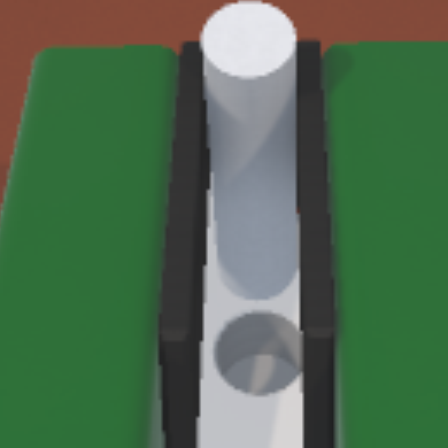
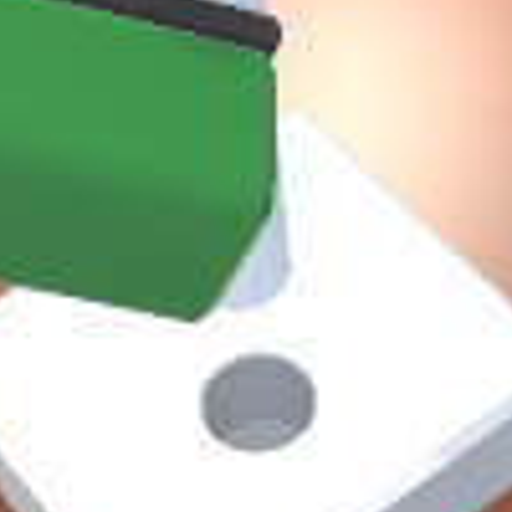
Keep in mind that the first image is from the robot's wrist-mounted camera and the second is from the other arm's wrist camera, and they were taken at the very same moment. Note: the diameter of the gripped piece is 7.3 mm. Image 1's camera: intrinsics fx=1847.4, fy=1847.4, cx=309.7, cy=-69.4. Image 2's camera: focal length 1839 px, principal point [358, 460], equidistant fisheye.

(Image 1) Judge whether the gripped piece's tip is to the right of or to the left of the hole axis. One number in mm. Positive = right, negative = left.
-0.1
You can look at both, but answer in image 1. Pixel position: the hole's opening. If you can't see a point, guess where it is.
[260, 351]
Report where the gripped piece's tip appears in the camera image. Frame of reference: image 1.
[257, 265]
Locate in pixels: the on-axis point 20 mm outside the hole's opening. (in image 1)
[257, 251]
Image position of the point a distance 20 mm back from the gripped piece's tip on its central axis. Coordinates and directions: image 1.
[252, 148]
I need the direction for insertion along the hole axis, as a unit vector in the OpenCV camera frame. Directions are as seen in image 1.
[-0.01, 0.63, 0.77]
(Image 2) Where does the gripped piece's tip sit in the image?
[239, 269]
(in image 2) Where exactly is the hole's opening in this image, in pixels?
[258, 401]
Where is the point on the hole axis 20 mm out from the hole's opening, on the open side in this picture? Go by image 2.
[237, 248]
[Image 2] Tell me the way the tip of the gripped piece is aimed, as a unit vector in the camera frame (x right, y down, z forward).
[0.03, 0.51, 0.86]
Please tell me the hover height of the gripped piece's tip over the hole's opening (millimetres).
17.5
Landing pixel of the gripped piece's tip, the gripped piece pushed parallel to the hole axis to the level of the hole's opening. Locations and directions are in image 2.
[257, 401]
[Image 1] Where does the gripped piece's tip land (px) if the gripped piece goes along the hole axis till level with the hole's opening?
[260, 351]
